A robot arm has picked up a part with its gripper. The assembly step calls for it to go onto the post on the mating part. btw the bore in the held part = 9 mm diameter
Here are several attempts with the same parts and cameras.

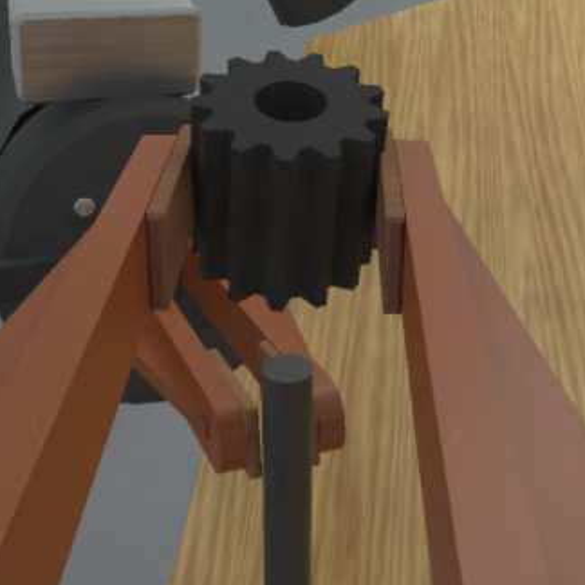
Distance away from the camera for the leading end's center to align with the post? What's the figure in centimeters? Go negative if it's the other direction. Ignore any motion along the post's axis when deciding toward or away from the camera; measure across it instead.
0.85
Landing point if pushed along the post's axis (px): (282, 401)

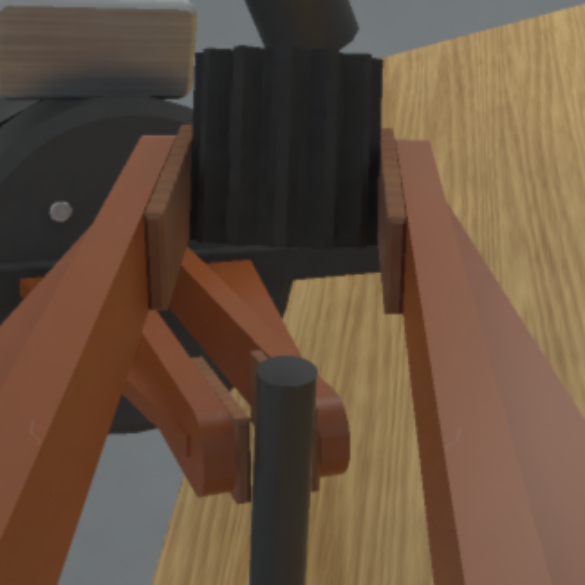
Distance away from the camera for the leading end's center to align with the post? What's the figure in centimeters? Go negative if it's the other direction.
-0.46
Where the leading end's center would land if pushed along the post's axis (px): (278, 352)

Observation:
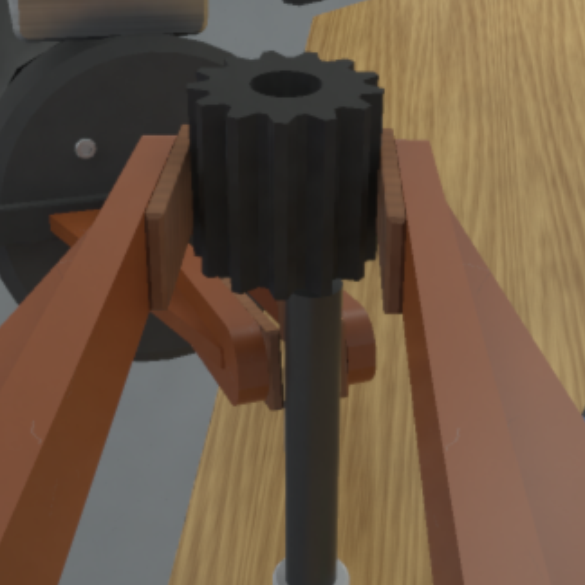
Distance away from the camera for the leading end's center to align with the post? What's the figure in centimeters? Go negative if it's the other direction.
-0.01
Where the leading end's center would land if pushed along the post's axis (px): (285, 282)
